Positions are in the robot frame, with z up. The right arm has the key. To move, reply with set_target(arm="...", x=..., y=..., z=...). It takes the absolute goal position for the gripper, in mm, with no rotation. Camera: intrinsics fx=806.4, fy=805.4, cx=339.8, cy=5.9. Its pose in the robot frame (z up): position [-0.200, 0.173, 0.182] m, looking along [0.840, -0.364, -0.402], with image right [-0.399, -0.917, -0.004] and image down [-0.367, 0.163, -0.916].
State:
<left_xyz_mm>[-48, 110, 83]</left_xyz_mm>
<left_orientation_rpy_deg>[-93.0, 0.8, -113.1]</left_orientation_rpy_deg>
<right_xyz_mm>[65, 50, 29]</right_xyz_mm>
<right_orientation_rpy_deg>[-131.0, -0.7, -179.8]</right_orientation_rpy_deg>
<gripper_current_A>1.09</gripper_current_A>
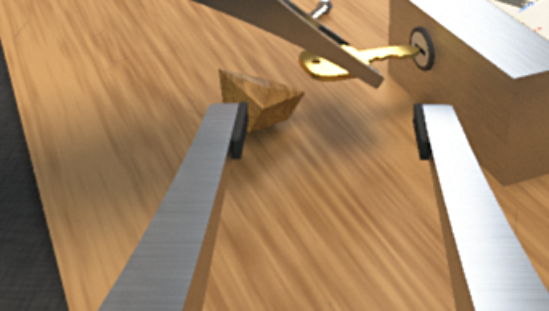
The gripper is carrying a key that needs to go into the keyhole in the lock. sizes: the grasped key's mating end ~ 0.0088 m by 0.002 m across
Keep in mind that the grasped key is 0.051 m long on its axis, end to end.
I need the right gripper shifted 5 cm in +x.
set_target(arm="right", x=115, y=50, z=29)
